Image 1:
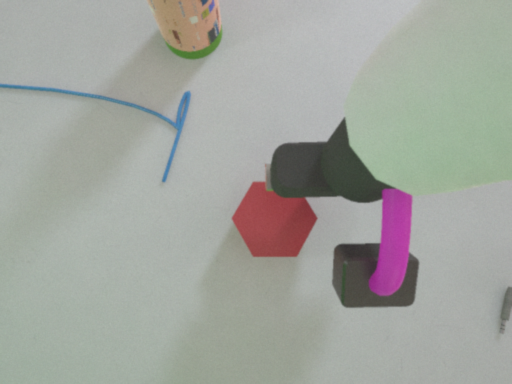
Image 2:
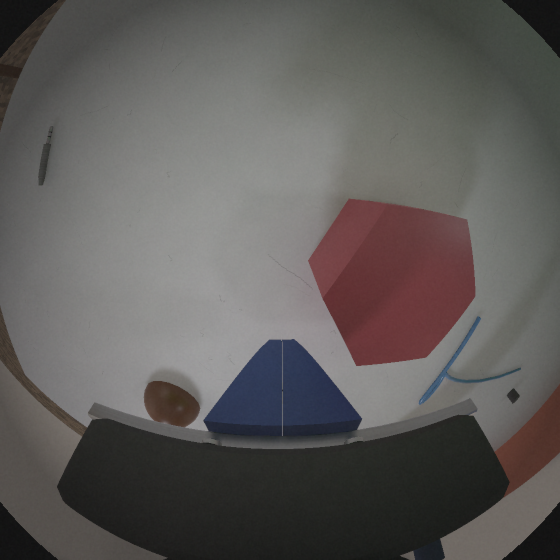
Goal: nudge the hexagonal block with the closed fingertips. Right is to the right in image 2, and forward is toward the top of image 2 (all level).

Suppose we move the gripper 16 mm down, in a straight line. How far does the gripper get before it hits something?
All the way

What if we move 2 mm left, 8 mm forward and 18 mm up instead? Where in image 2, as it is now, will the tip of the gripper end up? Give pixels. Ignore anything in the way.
(278, 371)

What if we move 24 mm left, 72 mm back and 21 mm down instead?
(247, 407)
